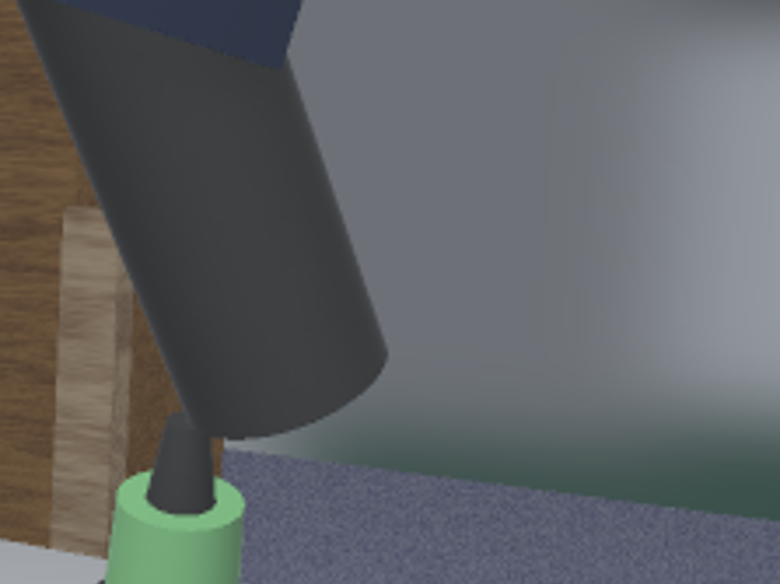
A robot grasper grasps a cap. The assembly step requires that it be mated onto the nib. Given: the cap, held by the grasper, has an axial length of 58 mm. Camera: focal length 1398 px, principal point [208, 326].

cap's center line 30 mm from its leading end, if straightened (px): [323, 87]
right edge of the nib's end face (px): [210, 423]
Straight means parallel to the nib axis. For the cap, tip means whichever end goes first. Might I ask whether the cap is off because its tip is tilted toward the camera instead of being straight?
No
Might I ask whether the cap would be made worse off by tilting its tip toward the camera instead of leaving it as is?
No
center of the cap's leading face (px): [286, 382]
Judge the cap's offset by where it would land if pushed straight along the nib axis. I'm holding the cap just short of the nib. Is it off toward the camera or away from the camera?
It's off toward the camera.
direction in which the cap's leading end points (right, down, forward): [0.34, 0.86, 0.37]
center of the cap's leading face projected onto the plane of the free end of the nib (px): [275, 471]
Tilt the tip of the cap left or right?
Left
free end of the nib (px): [188, 420]
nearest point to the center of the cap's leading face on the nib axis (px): [196, 336]
